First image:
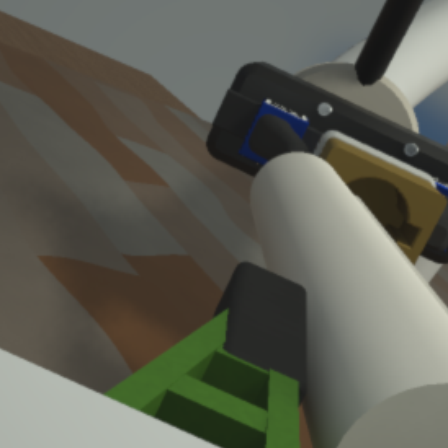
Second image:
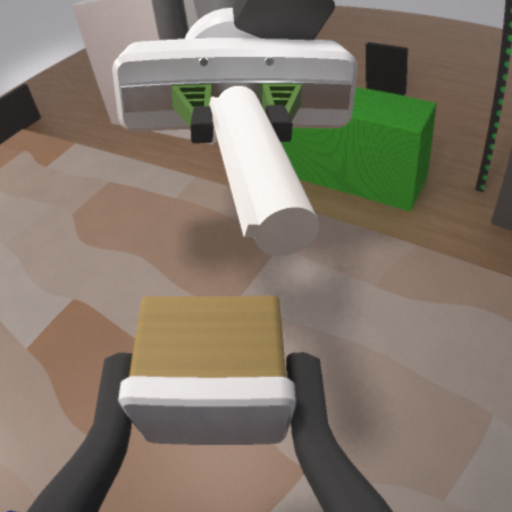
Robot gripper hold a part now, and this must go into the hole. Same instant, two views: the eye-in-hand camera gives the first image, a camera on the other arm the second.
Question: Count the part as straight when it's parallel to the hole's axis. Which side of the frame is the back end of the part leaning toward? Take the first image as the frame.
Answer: Right
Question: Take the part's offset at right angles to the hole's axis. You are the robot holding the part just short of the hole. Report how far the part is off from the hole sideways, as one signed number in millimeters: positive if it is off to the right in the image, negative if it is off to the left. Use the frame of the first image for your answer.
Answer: -18.7 mm
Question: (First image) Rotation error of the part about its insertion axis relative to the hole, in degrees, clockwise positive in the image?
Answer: -14
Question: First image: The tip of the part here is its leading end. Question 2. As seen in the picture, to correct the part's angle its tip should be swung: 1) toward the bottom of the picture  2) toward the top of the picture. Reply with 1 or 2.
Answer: 1
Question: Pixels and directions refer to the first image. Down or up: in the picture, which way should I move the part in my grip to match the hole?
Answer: down
